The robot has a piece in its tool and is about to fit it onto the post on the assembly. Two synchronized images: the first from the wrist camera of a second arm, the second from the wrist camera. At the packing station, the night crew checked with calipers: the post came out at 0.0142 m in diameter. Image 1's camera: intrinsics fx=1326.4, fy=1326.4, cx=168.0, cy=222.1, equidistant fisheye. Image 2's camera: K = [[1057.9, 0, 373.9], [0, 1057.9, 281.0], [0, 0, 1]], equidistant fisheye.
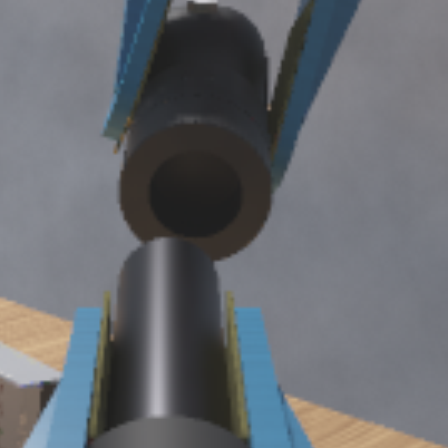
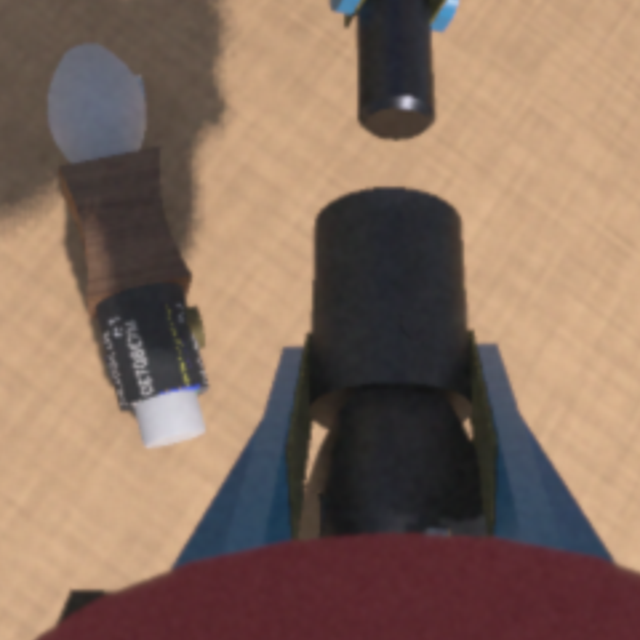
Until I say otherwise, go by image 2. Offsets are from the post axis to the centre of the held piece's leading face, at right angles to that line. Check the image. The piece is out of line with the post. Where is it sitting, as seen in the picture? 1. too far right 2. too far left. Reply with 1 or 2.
2
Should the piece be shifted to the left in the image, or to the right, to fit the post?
It should be shifted to the right.
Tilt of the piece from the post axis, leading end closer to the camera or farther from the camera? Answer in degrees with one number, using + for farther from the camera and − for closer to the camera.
5
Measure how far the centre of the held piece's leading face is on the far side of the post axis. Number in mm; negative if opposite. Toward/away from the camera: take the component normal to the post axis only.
-6.5
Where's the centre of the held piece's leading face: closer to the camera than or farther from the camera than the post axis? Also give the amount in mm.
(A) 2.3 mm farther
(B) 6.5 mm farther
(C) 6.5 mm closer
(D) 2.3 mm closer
C
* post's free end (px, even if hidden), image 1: [168, 281]
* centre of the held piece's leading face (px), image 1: [195, 194]
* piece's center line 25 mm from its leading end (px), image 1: [198, 140]
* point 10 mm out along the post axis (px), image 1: [168, 256]
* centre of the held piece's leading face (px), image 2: [388, 225]
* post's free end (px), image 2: [397, 124]
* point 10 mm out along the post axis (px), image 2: [398, 173]
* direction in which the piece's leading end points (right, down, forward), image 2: [-0.01, -0.88, 0.47]
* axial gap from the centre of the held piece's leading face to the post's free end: 23.2 mm
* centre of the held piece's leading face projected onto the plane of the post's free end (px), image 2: [384, 105]
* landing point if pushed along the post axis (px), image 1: [198, 245]
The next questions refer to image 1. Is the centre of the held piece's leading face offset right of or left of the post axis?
right
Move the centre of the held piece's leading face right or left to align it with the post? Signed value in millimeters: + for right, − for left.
-4.4
